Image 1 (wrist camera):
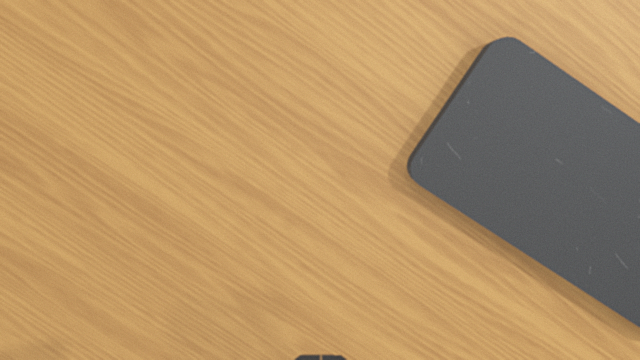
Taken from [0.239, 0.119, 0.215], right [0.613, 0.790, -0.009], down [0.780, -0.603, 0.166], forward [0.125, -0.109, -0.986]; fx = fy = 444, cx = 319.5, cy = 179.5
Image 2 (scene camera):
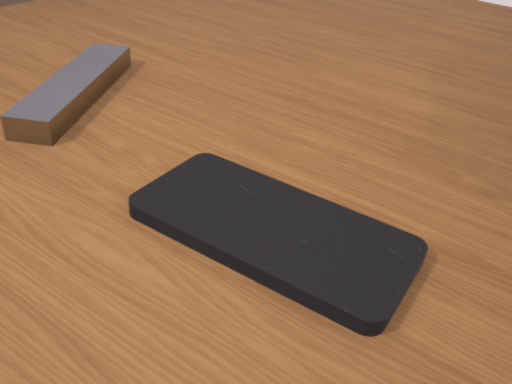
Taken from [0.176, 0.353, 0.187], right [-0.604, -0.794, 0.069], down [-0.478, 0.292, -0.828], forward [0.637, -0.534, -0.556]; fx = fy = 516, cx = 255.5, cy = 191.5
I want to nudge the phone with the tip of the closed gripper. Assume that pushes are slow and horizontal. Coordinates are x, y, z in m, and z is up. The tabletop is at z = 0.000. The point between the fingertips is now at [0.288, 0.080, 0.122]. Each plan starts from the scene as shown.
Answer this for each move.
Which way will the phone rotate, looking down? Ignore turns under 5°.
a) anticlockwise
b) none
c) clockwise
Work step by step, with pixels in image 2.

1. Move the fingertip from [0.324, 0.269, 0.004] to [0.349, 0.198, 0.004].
Center of mass: [272, 227]
Path: [180, 311] to [265, 232]
Looking along the push, its line passes 0.001 m left of the center of mass.
That leaves almost no lever to turn it.
Answer: b

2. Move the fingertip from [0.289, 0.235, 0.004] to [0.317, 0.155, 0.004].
Center of mass: [272, 227]
Path: [284, 328] to [359, 236]
Looking along the push, its line passes 0.044 m right of the center of mass.
Pushing on the right turns it counterclockwise.
Answer: a

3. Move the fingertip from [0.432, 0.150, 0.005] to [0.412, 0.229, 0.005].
Center of mass: [272, 227]
Path: [247, 148] to [164, 193]
Looking along the push, its line passes 0.069 m right of the center of mass.
Pushing on the right turns it counterclockwise.
Answer: a
